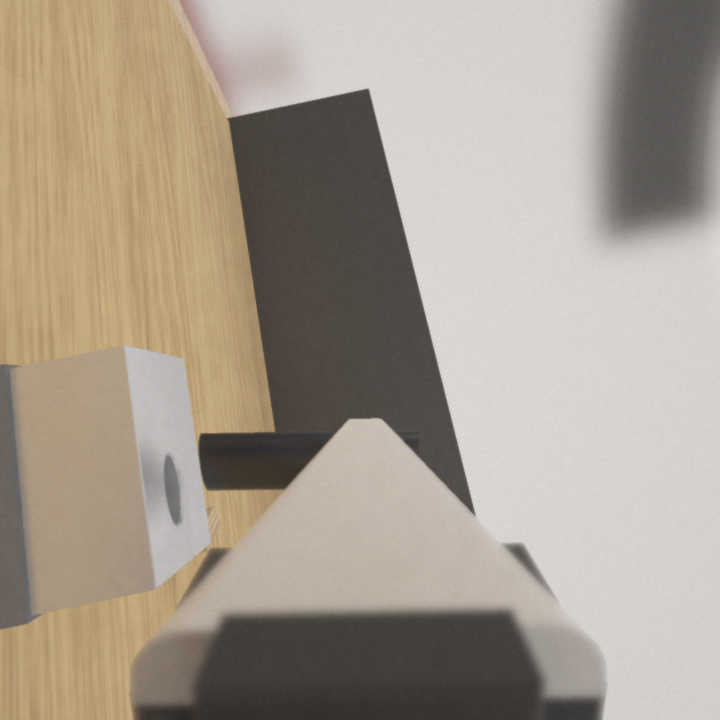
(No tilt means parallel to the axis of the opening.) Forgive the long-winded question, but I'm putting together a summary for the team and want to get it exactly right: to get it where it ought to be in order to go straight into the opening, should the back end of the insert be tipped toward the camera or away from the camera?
Toward

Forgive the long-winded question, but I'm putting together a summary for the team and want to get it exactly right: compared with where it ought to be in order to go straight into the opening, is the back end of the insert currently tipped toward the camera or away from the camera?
Away

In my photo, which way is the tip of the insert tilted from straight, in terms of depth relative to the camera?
Toward the camera

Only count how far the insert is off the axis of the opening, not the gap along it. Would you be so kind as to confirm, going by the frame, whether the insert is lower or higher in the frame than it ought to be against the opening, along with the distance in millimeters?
Higher, 6.8 mm

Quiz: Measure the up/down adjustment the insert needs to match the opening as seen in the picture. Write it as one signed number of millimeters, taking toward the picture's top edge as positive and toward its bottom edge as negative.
-6.8 mm

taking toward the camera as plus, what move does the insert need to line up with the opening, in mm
+2.8 mm

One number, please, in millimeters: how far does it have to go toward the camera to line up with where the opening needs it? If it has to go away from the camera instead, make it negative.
+2.8 mm

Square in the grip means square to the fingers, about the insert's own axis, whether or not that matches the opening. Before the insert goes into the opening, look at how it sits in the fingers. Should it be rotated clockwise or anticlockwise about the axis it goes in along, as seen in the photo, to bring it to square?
It should be rotated clockwise.

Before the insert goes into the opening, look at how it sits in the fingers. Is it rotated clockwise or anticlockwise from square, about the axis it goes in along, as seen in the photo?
It's rotated anticlockwise from square.

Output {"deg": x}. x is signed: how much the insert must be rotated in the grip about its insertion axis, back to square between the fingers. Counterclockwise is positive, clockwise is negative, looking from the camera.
{"deg": -8}

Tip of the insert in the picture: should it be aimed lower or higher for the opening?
lower

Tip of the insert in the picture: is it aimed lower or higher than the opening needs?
higher

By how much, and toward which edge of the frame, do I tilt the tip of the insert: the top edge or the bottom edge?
11° toward the bottom edge

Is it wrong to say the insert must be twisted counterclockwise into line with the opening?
Yes

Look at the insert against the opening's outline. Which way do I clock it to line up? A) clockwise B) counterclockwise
A

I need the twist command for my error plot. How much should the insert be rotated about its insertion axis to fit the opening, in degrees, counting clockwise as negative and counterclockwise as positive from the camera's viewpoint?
-26°
